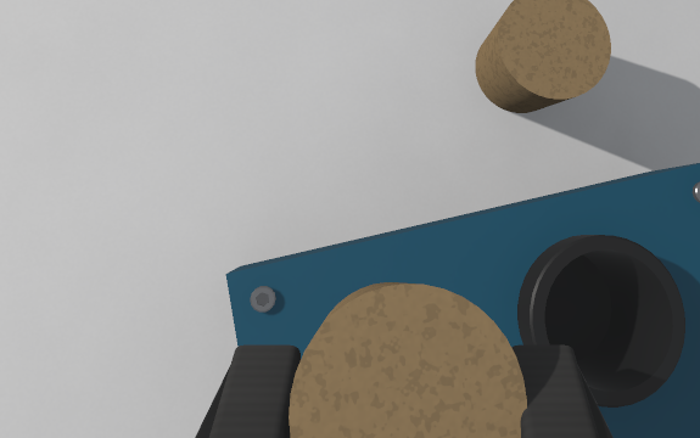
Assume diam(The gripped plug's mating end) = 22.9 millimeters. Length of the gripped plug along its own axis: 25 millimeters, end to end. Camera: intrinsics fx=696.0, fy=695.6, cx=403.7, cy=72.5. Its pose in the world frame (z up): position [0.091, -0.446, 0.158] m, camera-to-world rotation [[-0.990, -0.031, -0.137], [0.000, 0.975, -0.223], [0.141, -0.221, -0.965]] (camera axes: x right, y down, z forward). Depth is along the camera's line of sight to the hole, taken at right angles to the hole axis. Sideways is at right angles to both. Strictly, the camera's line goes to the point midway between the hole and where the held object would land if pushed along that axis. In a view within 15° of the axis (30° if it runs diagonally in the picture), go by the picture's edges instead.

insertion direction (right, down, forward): [-0.14, 0.22, 0.97]

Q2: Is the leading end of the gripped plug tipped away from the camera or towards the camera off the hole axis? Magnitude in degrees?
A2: away, 2°

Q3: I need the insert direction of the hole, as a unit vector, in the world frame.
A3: [0.00, 0.00, -1.00]
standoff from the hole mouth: 20.9 mm

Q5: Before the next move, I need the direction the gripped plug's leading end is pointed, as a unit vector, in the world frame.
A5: [-0.04, 0.01, -1.00]

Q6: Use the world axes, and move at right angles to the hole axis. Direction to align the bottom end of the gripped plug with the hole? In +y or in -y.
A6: -y
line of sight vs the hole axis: 25°
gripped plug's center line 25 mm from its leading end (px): (409,407)

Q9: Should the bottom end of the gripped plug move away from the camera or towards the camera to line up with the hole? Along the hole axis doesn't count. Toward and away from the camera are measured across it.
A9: away
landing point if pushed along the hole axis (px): (374,341)
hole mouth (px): (609,319)
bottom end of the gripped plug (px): (390,364)
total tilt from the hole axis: 2°
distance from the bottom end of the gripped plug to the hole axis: 41.1 mm
